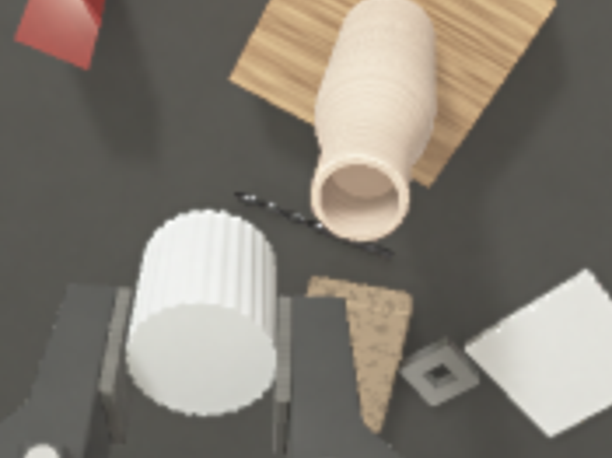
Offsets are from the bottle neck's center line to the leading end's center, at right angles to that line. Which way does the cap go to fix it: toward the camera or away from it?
Toward the camera, 16.7 mm.

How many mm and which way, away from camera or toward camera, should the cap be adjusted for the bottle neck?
16.7 mm toward the camera.

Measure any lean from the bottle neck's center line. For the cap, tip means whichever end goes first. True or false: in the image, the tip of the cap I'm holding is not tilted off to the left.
False

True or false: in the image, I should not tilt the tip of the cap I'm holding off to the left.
True

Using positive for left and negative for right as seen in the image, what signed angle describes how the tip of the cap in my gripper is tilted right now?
11°

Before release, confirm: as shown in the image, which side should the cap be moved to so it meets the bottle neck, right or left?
Right

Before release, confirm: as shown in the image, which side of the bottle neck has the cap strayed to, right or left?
Left

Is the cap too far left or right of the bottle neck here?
left
